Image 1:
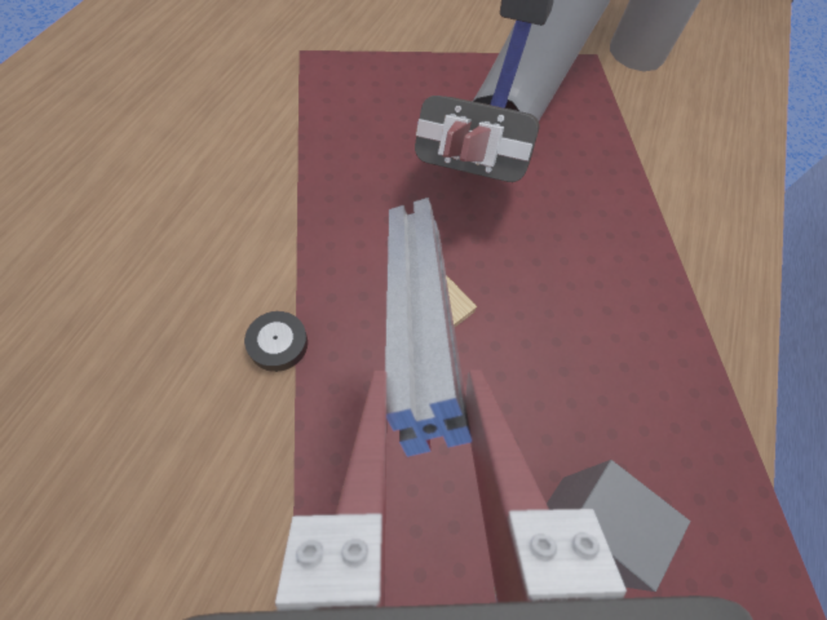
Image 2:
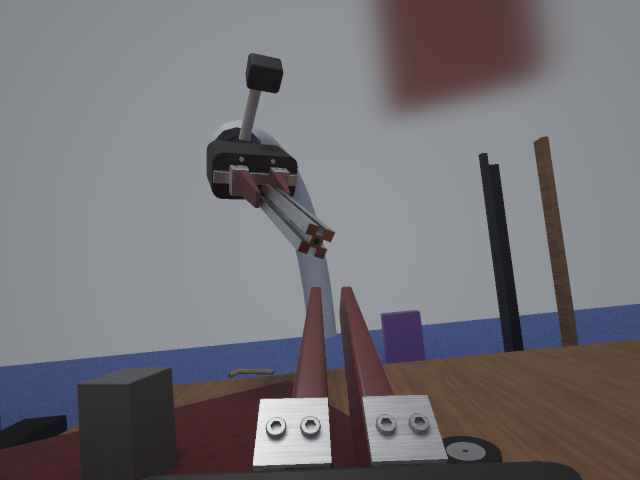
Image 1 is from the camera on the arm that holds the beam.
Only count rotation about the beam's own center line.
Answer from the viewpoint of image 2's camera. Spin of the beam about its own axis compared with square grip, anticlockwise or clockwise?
Clockwise
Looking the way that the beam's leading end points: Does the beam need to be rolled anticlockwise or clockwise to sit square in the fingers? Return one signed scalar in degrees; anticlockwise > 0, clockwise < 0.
-19
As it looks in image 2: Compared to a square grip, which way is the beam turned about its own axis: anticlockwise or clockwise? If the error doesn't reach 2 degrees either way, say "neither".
Clockwise
